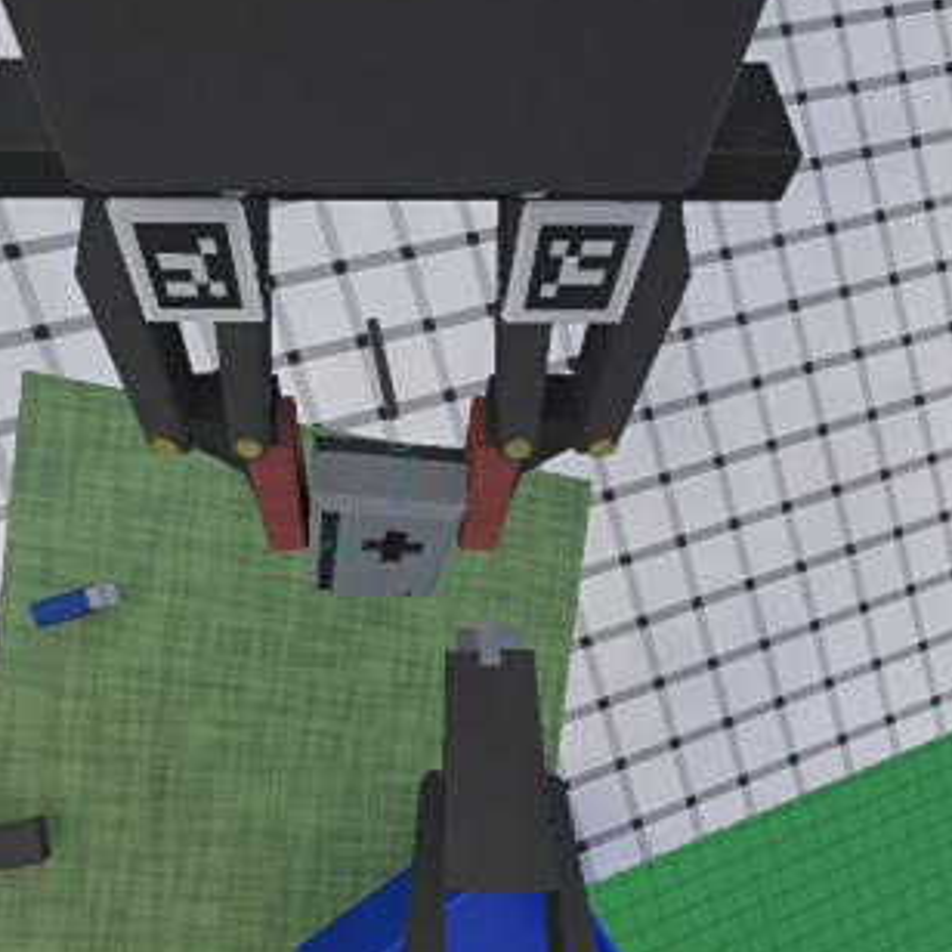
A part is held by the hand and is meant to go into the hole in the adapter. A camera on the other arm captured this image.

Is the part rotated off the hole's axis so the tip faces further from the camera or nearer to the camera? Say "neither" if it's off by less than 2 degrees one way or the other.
neither
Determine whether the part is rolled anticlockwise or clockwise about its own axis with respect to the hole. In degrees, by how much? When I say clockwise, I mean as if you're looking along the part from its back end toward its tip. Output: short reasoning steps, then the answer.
Across its tip, its midline runs from (456, 631) to (515, 630)
Matched to the hole, that would run from (457, 629) to (514, 632)
So it's rolled about 10° anticlockwise
Answer: Anticlockwise, 10 degrees
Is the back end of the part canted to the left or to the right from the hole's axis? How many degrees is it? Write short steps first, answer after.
Tip at (485, 630)
30 mm back along its center line: (492, 789)
If it were straight, that would be at (492, 789)
The difference has a component of 0.0 px to the left
At about 5.79 px/mm, that's 0.0 / 5.79 = 0.0 mm
Its back end leans asin(0.0 / 30) = 0° that way
Answer: 0 degrees
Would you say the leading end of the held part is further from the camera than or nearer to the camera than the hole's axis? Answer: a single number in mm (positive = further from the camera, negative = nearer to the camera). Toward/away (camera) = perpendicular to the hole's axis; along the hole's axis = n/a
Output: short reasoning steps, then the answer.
Tip at (485, 630), hole at (393, 547)
Gap along the axis ≈ 25.1 mm
Pushed straight in, it lands at (481, 515)
Its miss has a component of 29.3 px nearer to the camera
Scale that way ≈ 2.6 px/mm
Offset = 29.3 / 2.6 = 11.3 mm
Answer: -11.3
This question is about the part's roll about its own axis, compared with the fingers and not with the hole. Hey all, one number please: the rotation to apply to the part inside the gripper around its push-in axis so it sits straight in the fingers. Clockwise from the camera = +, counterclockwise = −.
10°
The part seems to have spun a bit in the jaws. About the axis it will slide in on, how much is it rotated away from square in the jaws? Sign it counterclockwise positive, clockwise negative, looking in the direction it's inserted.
10°
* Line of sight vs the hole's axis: 59 degrees
